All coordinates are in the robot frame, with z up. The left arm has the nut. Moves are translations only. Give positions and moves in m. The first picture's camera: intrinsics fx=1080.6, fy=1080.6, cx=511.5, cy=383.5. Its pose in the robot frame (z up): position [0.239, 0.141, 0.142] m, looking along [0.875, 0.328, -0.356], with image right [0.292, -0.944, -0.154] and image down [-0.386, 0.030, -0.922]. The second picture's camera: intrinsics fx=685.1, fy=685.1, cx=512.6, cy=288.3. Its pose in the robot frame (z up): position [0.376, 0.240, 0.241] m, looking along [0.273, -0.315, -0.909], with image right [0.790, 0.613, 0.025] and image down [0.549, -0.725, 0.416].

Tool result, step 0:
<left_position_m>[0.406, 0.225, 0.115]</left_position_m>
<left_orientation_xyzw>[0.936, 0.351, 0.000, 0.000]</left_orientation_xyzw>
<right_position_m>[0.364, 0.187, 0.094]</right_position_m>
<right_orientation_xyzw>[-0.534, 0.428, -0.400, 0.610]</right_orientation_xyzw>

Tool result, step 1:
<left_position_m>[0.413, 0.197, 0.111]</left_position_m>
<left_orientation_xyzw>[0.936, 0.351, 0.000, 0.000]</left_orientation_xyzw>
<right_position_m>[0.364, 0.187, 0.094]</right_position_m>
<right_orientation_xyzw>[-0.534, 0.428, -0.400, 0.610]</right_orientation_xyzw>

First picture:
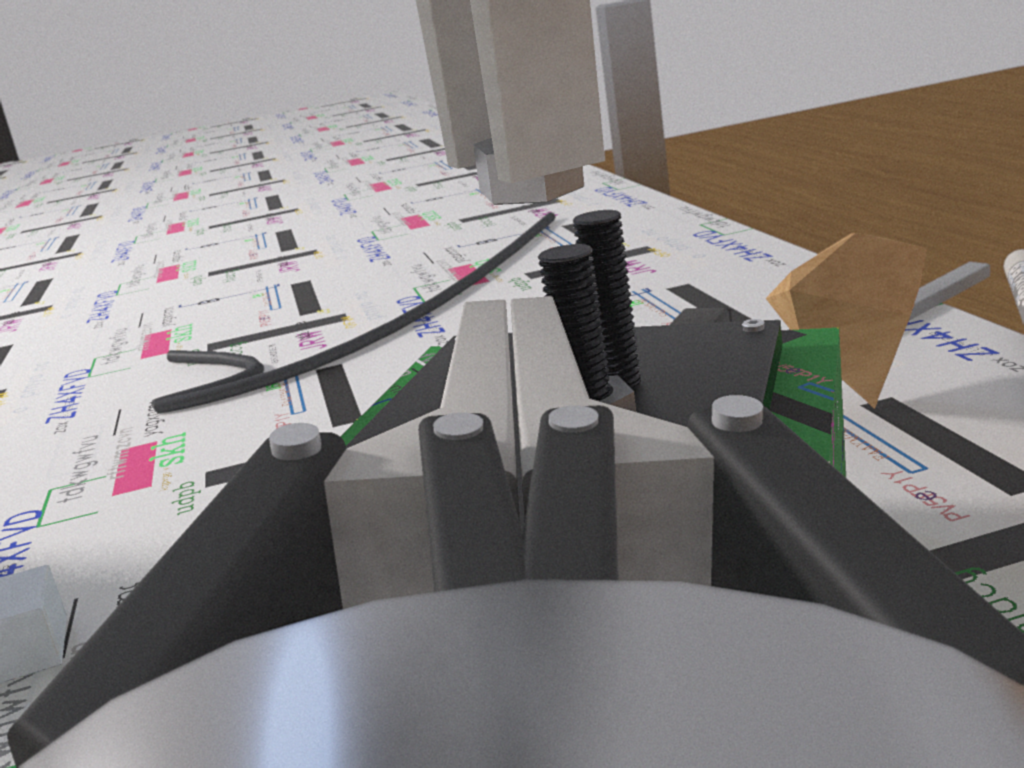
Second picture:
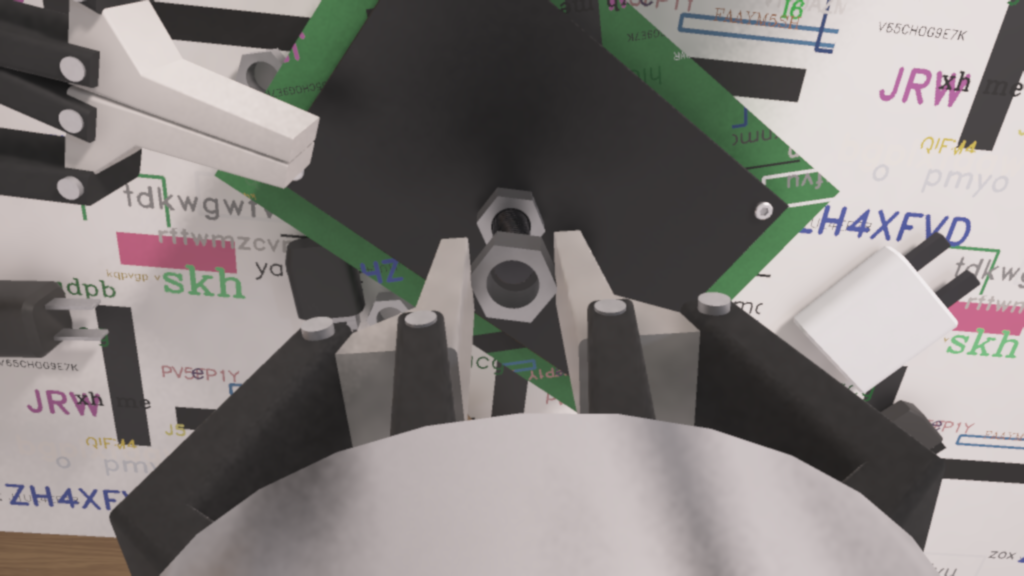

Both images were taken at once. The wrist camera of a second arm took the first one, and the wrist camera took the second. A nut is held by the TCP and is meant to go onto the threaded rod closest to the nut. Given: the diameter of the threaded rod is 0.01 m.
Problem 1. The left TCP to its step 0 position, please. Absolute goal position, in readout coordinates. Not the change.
[0.406, 0.225, 0.115]
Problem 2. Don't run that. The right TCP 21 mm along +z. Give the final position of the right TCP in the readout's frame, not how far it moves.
[0.364, 0.187, 0.115]
